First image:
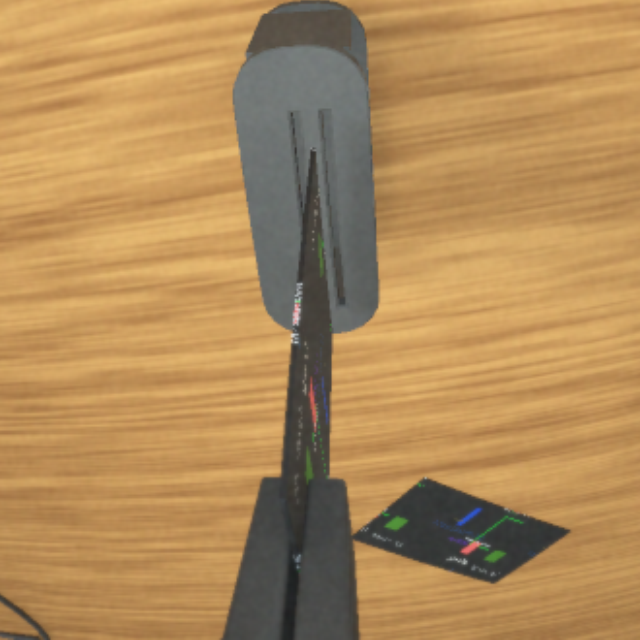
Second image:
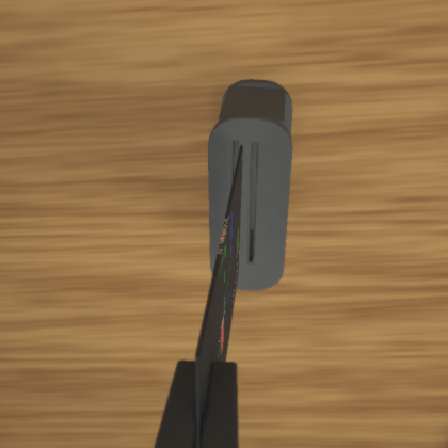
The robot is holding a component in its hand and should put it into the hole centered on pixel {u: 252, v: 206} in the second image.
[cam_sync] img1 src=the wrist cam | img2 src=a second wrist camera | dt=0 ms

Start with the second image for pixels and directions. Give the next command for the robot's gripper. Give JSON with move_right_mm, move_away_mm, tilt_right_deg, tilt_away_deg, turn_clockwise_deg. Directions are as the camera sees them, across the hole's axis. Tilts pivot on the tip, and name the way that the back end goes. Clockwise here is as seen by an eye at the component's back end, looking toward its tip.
{"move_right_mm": 4.4, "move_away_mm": 3.0, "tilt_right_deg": 0, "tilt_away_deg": 3, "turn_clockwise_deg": -1}
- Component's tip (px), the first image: (322, 249)
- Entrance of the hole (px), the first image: (305, 218)
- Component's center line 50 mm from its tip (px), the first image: (313, 416)
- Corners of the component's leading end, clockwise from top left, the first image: (311, 153), (315, 153), (332, 329), (328, 329)
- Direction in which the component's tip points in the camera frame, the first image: [-0.05, -0.49, 0.87]
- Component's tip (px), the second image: (239, 212)
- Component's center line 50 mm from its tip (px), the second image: (221, 317)
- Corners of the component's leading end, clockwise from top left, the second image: (240, 148), (243, 148), (238, 269), (236, 268)
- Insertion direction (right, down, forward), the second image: [0.03, -0.45, 0.89]
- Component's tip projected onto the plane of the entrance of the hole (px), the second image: (241, 198)
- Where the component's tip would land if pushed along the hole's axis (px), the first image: (323, 229)
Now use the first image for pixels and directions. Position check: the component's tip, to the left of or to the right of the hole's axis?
Right
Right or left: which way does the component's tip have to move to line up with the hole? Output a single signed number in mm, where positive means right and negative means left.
-4.6
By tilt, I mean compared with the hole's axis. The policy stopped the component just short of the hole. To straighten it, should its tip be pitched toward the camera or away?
Its tip should be pitched away from the camera.
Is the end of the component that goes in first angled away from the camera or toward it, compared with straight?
toward
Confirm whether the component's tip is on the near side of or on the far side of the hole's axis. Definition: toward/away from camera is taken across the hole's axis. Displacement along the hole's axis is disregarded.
Far side
